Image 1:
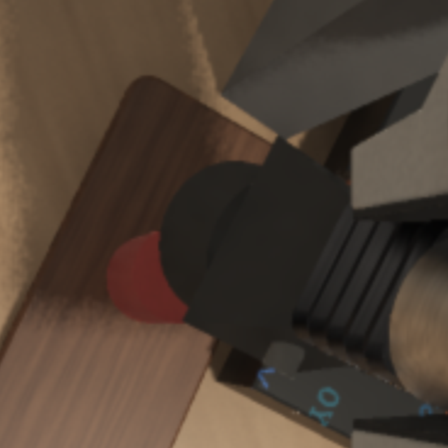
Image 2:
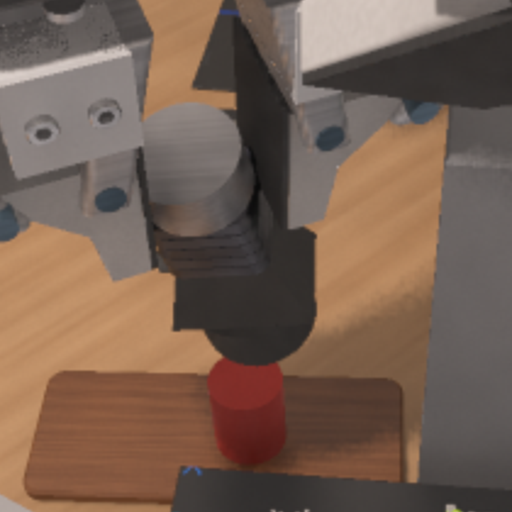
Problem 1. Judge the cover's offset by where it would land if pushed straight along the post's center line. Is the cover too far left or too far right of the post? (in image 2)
right

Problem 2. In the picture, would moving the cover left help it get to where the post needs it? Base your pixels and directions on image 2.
Yes

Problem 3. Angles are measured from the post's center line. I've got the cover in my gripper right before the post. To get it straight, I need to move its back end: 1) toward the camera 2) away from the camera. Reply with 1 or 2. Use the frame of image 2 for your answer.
2

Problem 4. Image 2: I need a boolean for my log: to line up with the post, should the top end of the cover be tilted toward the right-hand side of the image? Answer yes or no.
yes

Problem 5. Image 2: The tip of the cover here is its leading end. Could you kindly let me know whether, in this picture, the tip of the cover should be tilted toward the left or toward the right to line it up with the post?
The tip should be tilted toward the left.

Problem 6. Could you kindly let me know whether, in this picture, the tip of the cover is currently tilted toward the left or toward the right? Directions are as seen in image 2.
The tip is tilted toward the right.
